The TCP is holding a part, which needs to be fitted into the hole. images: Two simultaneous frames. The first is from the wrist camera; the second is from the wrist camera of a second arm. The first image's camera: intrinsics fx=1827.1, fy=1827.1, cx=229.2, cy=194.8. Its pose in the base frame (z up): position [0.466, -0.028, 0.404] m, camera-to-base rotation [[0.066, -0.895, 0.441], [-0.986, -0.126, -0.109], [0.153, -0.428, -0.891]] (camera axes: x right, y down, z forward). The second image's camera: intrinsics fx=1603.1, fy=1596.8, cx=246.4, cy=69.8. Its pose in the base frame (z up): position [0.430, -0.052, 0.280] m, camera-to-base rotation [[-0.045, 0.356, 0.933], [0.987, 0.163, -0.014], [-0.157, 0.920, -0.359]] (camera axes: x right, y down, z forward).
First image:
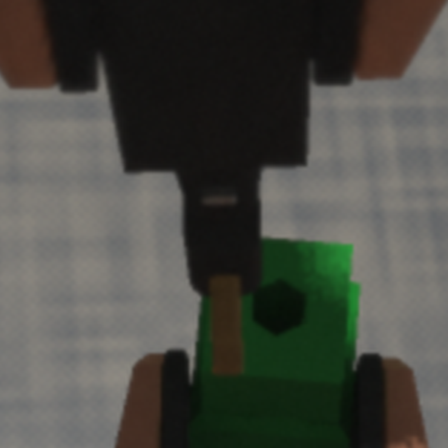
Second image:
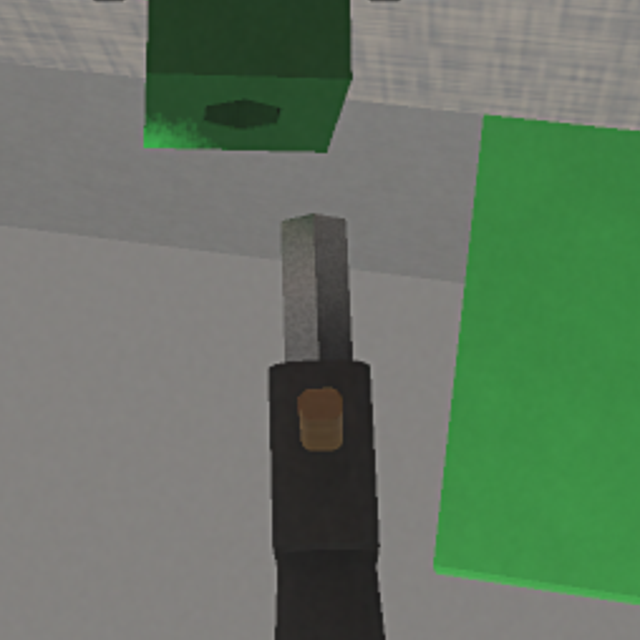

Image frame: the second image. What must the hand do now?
Swing the part's rear end 3° away from the camera, pivoting on its tip. Twist it 7° clockwise, as seen from its rear end. Shift the part 5 mm left and 1 mm towards the camera. Then slide it straight in.
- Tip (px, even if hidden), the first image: (227, 266)
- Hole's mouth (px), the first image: (278, 307)
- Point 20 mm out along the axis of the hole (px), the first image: (283, 224)
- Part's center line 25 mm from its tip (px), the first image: (219, 162)
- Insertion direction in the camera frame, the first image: [0.00, 0.41, 0.91]
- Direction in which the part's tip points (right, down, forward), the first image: [0.02, 0.37, 0.93]
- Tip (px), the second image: (313, 225)
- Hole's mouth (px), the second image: (242, 115)
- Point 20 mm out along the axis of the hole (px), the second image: (240, 402)
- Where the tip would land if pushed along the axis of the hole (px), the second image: (312, 120)
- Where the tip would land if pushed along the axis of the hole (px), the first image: (227, 297)

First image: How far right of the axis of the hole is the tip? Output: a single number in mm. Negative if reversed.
-5

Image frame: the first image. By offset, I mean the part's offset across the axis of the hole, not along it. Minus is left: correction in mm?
5 mm
